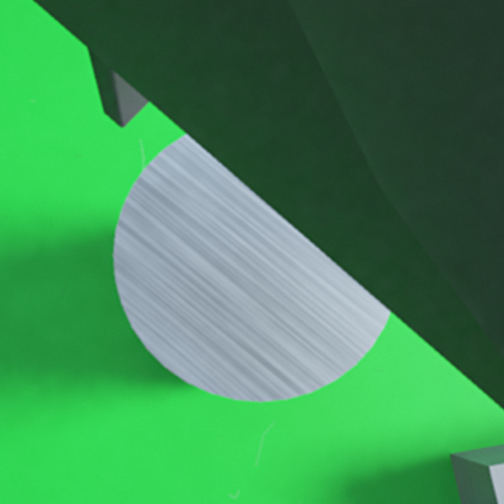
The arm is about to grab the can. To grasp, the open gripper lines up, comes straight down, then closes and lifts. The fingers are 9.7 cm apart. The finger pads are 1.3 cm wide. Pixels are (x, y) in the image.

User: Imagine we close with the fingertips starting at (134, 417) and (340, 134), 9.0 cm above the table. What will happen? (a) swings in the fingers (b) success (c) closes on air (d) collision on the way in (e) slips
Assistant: b
